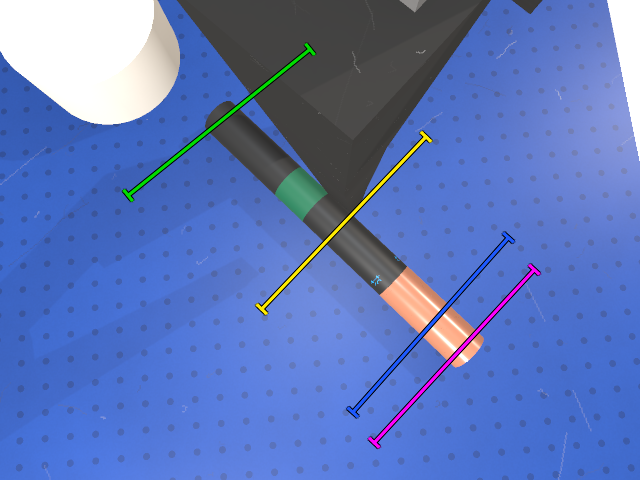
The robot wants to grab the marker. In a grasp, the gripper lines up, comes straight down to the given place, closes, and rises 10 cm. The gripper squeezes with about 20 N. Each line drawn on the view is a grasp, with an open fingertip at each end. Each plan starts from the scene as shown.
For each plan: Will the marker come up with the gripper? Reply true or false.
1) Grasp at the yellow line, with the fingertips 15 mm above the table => false
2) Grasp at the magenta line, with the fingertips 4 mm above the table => true
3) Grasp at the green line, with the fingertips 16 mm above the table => false
